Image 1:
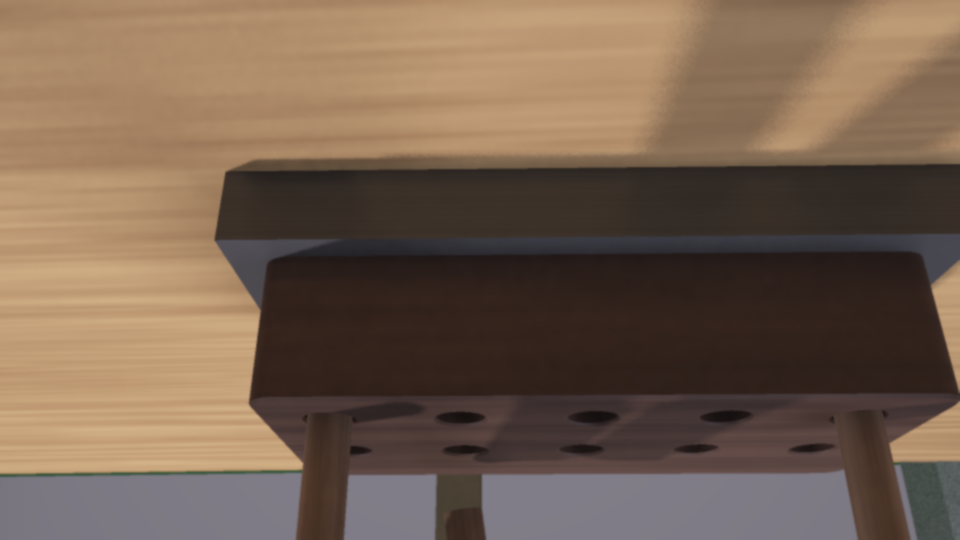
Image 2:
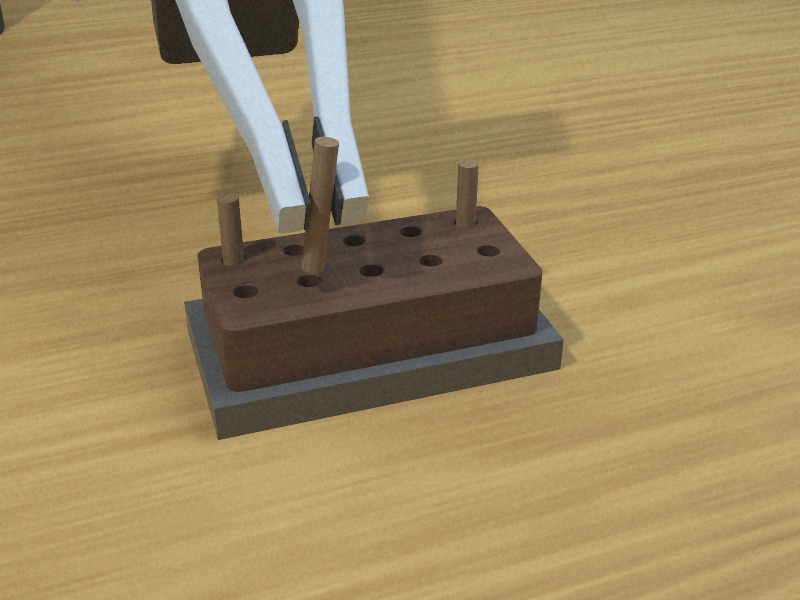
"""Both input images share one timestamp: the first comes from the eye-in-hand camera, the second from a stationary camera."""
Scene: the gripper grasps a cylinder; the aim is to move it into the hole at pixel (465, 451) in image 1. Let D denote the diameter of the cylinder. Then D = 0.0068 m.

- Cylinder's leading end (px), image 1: (463, 511)
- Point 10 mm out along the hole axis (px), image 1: (464, 510)
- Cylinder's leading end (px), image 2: (312, 267)
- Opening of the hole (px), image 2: (309, 280)
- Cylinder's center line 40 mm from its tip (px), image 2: (326, 144)
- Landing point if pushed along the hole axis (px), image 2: (313, 292)
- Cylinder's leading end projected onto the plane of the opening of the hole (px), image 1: (463, 460)
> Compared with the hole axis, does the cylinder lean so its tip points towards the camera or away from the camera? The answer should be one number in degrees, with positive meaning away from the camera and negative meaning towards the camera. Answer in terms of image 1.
-1
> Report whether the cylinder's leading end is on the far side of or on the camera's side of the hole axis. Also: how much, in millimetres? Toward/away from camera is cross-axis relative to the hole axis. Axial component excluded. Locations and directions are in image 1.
Far side, 7.5 mm
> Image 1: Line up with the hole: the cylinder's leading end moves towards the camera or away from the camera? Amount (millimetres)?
Towards, 7.5 mm
